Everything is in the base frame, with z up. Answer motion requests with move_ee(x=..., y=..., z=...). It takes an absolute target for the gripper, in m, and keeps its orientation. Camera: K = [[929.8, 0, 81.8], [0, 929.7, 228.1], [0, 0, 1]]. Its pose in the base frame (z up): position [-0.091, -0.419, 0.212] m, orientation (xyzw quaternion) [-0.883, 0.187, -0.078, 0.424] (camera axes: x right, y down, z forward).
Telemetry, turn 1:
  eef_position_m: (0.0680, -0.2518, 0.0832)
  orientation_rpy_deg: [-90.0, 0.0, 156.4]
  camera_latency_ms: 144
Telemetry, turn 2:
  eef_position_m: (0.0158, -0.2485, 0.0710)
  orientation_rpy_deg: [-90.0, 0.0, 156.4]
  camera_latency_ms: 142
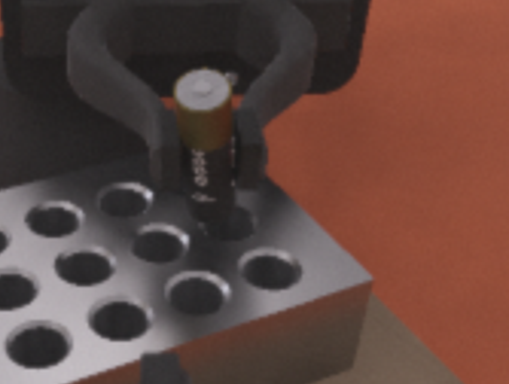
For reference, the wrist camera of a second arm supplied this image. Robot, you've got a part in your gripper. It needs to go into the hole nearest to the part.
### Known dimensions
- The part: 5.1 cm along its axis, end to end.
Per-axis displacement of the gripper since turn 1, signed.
(-0.0522, 0.0033, -0.0122)
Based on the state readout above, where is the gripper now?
(0.0158, -0.2485, 0.0710)
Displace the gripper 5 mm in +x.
move_ee(x=0.0208, y=-0.2485, z=0.0710)
